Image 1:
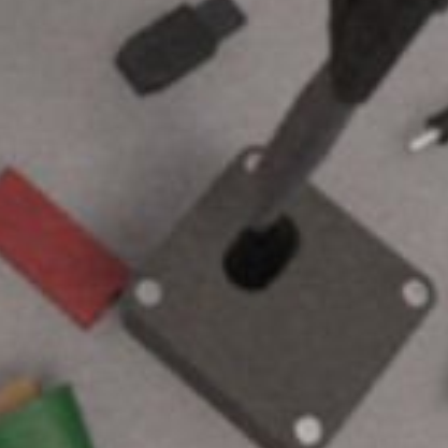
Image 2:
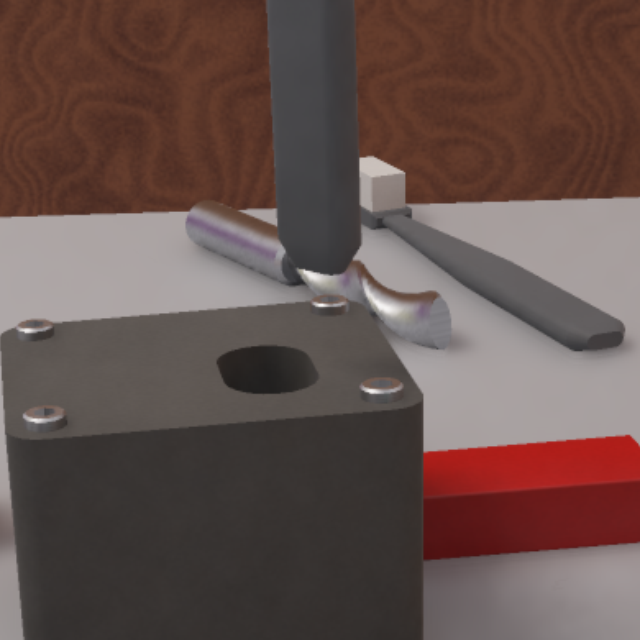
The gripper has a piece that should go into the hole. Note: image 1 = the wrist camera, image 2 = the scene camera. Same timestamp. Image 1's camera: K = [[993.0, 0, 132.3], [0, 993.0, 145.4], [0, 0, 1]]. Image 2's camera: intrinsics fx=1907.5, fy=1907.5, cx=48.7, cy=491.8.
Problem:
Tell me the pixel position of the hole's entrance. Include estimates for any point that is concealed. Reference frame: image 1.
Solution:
(261, 250)
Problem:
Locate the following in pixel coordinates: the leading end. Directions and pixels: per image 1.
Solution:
(255, 204)
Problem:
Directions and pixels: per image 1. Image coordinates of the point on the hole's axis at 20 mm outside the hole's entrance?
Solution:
(276, 232)
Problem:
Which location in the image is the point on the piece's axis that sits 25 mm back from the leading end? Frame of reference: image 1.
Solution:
(278, 172)
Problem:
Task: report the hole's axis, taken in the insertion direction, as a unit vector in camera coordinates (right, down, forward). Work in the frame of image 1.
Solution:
[-0.03, 0.30, 0.95]
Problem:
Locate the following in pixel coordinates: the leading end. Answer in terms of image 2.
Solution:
(320, 268)
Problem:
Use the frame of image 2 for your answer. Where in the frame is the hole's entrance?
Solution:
(267, 368)
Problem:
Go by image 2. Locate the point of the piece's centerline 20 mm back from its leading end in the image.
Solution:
(314, 124)
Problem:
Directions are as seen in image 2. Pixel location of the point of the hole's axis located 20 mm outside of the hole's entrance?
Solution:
(262, 231)
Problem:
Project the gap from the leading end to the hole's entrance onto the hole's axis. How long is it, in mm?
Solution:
15.0 mm
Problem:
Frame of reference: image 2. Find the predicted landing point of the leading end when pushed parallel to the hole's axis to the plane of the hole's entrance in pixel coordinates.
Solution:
(322, 371)
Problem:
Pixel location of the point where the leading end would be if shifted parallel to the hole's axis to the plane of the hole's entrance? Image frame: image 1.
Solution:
(245, 220)
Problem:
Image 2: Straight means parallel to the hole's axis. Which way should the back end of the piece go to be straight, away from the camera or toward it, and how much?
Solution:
Away from the camera, 2 degrees.
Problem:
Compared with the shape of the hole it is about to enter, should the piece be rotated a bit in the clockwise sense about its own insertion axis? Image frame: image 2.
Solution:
Yes
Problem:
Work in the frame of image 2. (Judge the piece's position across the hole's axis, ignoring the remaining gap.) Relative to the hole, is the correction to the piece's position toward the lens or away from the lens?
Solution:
Away from the lens
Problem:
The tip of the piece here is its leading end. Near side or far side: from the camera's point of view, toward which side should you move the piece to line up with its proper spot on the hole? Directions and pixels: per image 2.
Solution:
Far side
